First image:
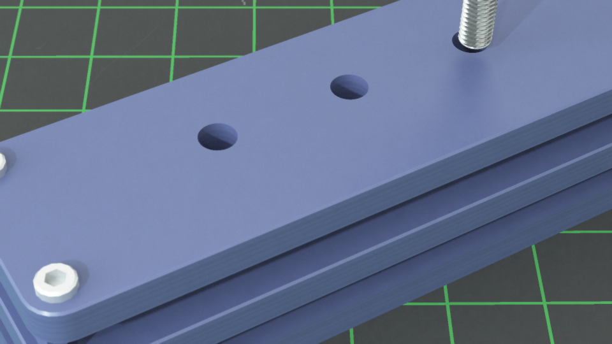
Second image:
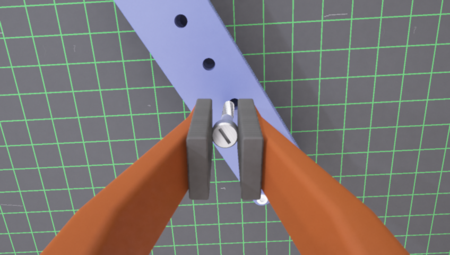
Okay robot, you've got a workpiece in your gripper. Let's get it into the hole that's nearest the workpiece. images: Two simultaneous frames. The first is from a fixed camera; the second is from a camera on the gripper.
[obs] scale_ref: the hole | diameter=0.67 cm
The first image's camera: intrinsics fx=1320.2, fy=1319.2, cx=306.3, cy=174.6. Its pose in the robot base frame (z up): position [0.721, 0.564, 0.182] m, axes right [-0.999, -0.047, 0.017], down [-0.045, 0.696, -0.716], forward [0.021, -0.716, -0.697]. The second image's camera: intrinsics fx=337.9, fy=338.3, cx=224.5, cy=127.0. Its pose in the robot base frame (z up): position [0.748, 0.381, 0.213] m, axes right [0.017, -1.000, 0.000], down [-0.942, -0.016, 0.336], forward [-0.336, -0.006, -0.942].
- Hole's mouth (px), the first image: (470, 41)
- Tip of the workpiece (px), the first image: (474, 39)
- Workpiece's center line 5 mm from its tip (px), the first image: (477, 17)
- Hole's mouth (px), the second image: (234, 104)
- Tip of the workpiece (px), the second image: (228, 106)
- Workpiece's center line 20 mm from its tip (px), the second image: (227, 117)
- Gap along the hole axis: 3.0 mm
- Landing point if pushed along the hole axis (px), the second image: (228, 104)
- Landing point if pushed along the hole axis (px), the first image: (472, 52)
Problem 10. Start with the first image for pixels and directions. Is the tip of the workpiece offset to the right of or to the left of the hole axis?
Right
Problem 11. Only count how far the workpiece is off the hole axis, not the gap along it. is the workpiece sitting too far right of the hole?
yes
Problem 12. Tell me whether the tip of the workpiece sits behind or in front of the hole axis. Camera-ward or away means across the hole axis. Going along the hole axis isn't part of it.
In front
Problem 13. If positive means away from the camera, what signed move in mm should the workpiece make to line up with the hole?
+3.1 mm
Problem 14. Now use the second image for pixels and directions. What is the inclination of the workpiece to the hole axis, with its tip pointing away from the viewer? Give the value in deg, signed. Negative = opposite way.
0.0
